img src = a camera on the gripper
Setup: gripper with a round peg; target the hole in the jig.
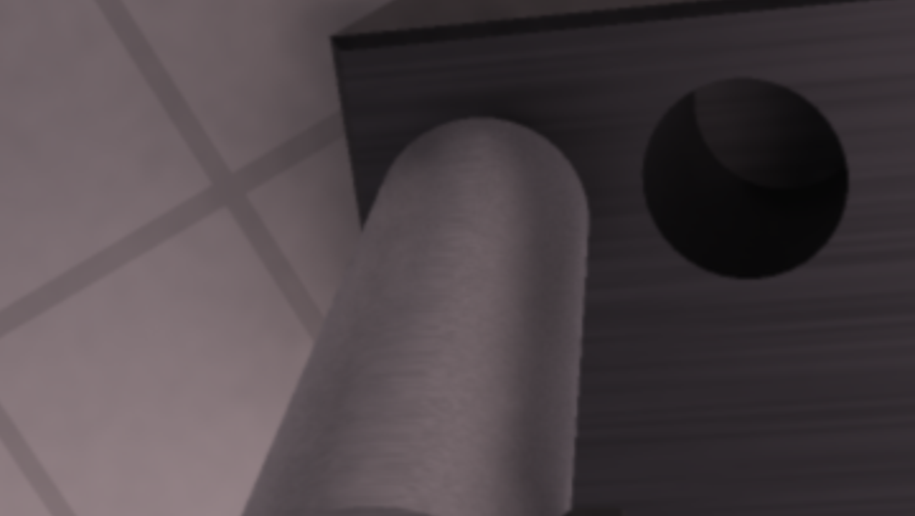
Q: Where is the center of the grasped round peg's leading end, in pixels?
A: [482, 220]
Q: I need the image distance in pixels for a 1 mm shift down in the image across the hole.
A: 8.9
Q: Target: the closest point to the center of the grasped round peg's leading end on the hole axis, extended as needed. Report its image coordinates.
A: [731, 206]
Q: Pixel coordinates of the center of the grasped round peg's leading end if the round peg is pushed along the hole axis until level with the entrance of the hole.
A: [507, 193]
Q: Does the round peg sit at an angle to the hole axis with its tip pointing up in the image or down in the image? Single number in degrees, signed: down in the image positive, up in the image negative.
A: -1.1
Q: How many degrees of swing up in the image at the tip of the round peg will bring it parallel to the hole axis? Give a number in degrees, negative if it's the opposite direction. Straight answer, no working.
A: -1.1
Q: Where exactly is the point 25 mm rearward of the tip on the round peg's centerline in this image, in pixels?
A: [464, 297]
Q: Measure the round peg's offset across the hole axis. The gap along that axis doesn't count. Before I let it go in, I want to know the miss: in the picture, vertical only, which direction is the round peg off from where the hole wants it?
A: Down
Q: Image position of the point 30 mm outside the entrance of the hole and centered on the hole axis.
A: [706, 258]
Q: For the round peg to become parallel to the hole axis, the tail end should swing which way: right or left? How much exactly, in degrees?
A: 10.0° left
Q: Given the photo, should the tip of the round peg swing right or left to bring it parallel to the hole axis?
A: right
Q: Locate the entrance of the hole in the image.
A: [744, 180]
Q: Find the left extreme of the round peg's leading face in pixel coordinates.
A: [377, 221]
